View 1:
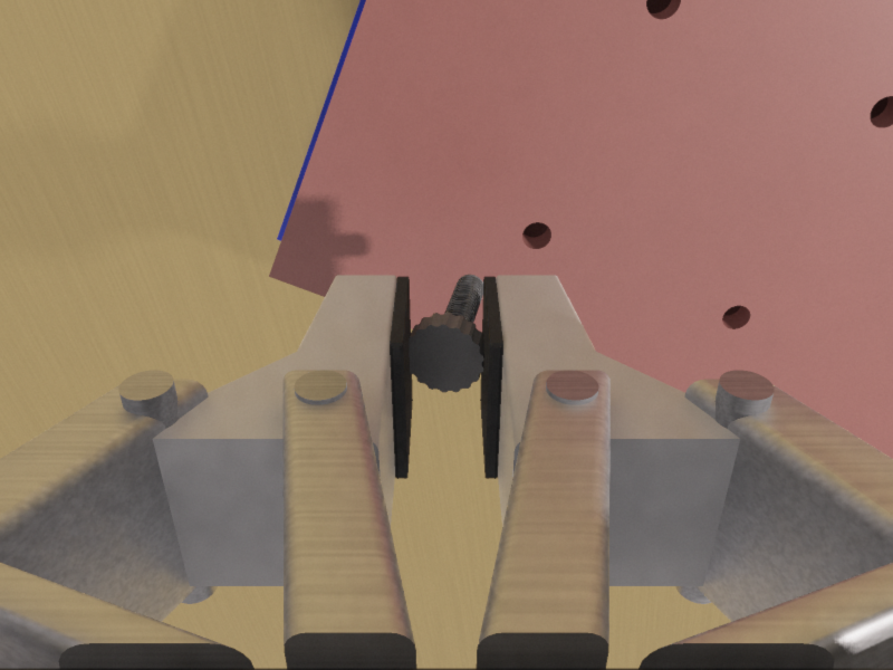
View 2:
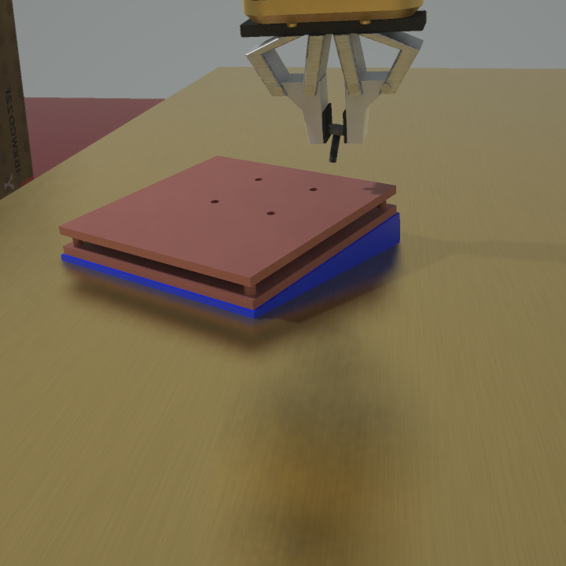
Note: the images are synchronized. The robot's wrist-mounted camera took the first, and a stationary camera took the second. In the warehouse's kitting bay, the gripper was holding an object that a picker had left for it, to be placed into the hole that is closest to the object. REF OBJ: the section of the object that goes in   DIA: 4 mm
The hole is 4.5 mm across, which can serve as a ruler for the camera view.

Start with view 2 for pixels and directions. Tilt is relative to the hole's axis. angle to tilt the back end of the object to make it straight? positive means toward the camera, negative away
-2°

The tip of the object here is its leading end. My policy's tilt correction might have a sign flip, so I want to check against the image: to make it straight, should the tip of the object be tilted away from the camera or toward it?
The tip should be tilted toward the camera.

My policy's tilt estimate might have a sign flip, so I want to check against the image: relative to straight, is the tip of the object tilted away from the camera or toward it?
The tip is tilted away from the camera.

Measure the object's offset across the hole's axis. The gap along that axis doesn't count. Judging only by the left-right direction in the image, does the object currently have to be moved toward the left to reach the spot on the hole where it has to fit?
Yes

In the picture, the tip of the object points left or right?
left

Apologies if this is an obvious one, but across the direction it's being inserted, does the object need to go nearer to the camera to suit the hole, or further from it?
further

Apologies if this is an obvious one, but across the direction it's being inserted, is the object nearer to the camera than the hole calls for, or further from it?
nearer
